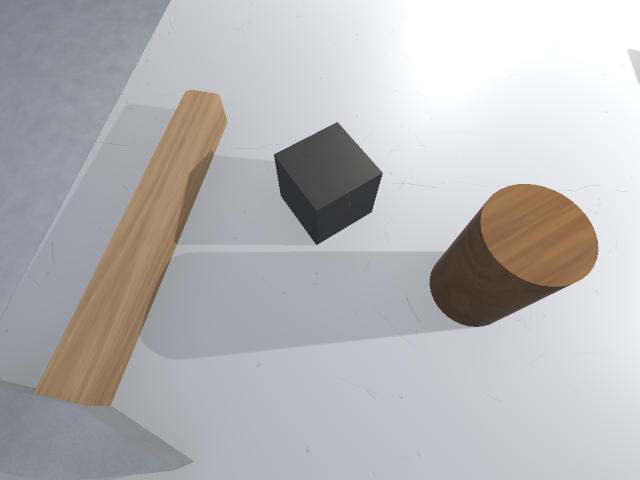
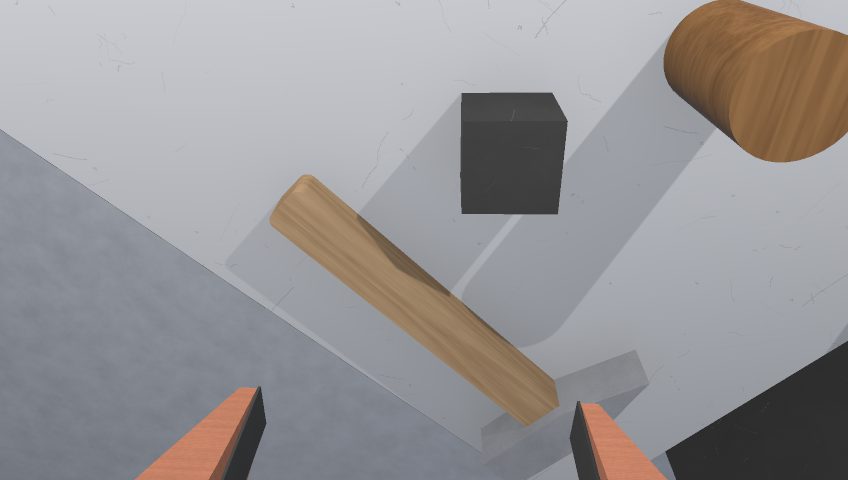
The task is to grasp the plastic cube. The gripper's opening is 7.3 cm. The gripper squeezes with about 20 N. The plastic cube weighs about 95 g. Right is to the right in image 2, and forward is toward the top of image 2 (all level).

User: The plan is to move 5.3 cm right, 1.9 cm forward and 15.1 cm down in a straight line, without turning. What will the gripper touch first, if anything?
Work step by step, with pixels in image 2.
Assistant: Path of the gripper's tip: [417, 412] to [555, 128]
Height above the table: 20.6 cm to 5.5 cm
Nothing is in the way.
Answer: Nothing
